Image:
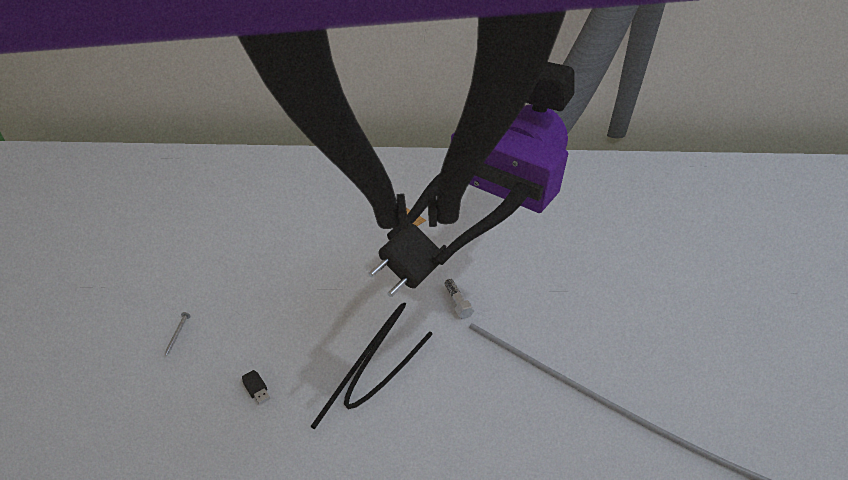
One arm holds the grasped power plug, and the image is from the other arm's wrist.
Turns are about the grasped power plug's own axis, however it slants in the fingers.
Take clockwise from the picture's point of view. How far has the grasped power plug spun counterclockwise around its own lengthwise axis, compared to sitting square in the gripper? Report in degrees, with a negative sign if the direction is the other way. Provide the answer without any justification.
-29

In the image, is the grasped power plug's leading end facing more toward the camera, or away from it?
Toward

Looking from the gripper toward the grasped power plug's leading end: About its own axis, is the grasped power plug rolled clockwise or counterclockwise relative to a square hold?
Counterclockwise
